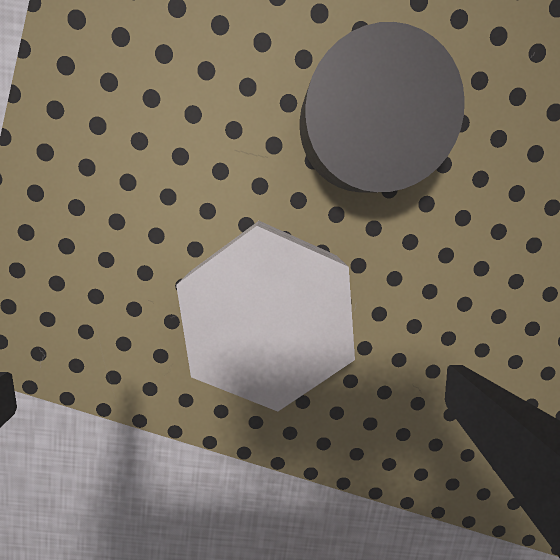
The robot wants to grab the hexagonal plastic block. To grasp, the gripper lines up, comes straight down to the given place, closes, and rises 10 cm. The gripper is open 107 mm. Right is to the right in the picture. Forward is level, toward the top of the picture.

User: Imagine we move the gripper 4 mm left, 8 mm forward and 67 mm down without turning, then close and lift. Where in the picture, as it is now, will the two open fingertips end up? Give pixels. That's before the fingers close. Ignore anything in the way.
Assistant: [103, 294] and [368, 291]

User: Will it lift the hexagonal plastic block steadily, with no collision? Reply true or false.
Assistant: true

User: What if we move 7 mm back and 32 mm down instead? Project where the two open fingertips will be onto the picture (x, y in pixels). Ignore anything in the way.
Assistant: [77, 363] and [403, 358]

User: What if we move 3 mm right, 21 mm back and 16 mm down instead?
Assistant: [67, 431] and [427, 424]
